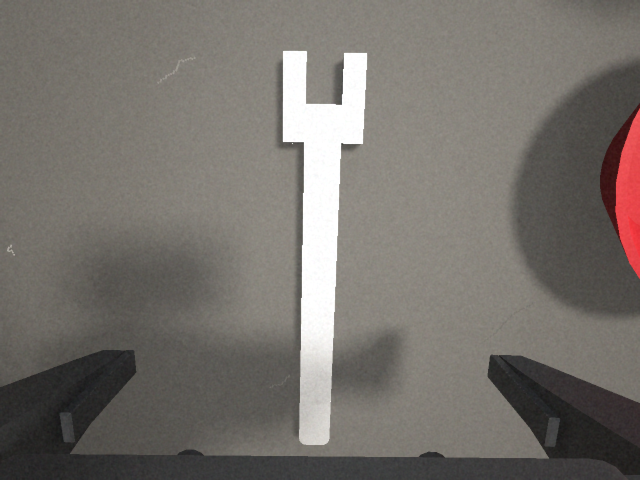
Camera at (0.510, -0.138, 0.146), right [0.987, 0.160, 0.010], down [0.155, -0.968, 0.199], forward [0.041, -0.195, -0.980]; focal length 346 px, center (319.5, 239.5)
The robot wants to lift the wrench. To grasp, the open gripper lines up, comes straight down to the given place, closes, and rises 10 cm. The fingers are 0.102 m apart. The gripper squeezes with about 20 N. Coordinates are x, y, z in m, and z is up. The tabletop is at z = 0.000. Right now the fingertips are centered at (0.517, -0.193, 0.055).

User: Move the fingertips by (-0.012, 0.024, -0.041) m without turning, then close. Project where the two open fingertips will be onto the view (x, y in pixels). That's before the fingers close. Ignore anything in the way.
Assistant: (162, 243) and (422, 248)

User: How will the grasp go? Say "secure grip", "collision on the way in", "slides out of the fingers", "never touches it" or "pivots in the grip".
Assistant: never touches it
